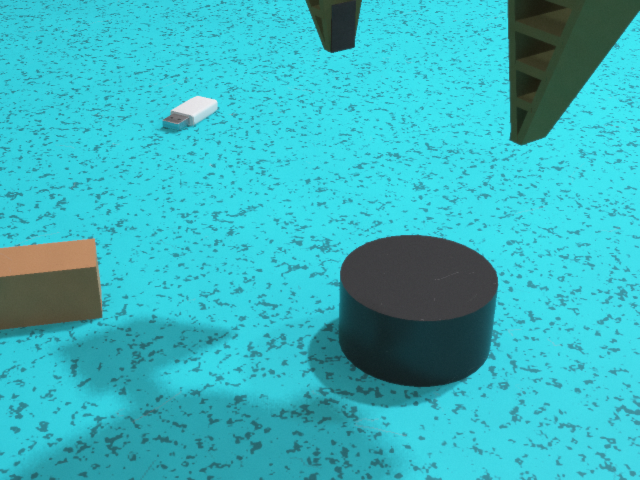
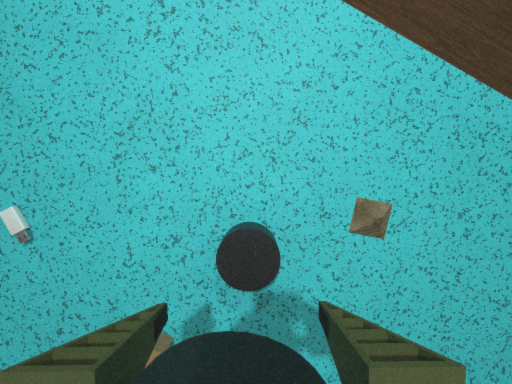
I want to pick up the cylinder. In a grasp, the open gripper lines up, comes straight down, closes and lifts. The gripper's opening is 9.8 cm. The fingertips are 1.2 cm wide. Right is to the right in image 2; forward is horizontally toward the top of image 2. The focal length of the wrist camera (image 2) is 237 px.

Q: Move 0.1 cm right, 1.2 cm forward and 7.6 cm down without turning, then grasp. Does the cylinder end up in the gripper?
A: No.
